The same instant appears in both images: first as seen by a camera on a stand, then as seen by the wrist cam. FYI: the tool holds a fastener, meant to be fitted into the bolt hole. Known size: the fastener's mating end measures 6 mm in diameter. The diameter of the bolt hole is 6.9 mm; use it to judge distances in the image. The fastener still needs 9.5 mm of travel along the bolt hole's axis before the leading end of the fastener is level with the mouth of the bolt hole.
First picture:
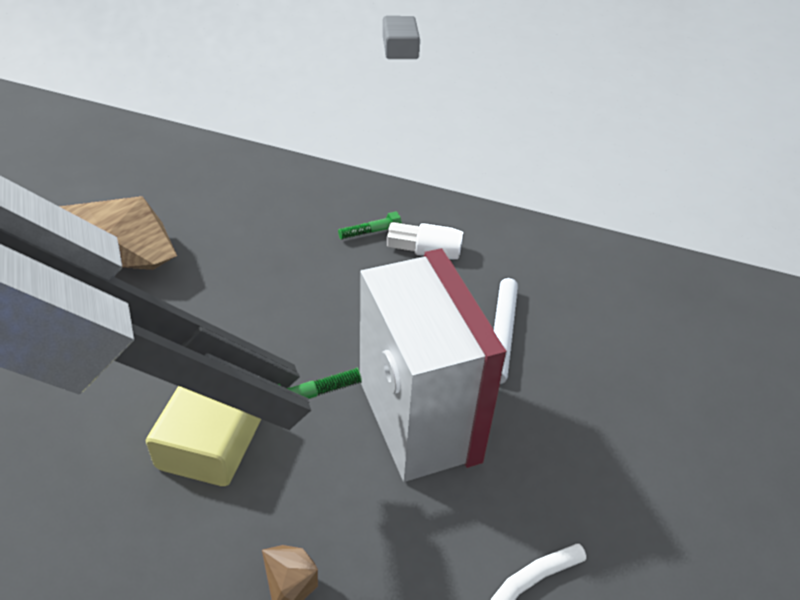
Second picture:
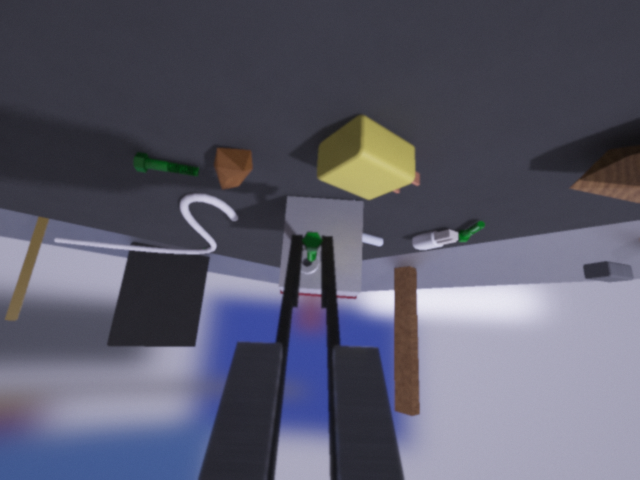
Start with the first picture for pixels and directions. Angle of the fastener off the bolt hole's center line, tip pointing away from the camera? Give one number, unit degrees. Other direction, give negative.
-2
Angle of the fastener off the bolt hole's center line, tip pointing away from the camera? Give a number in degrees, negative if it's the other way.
-2
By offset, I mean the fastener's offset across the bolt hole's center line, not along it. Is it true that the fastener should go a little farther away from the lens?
No
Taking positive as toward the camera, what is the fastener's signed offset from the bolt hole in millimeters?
-3 mm
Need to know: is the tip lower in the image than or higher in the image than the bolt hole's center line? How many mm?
2 mm higher
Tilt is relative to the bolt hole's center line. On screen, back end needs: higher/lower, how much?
Higher, 2°
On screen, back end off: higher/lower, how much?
Lower, 2°
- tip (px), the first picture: [359, 375]
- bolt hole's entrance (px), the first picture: [387, 372]
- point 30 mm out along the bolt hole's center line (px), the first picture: [305, 393]
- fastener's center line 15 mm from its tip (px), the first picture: [319, 387]
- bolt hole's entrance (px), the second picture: [307, 261]
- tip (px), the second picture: [311, 257]
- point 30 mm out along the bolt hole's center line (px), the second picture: [307, 250]
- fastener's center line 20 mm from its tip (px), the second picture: [312, 247]
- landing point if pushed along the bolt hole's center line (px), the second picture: [311, 260]
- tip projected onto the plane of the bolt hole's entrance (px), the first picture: [384, 368]
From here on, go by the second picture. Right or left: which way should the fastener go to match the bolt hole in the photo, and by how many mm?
Left, 3 mm
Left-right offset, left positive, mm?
-3 mm
